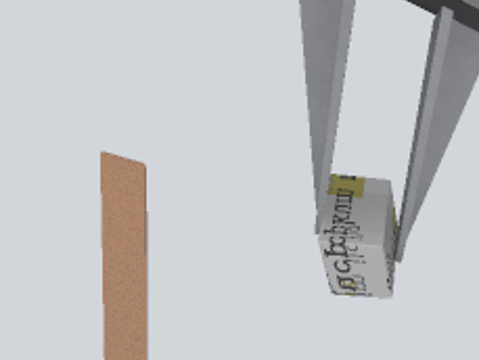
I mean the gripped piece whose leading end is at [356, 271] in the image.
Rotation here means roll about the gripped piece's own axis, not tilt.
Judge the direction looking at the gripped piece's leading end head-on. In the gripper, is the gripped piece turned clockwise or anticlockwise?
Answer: anticlockwise

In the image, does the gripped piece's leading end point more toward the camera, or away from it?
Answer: toward

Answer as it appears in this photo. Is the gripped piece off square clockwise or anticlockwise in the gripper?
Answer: anticlockwise

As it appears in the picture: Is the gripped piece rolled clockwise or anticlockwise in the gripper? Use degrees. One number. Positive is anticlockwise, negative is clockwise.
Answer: 18
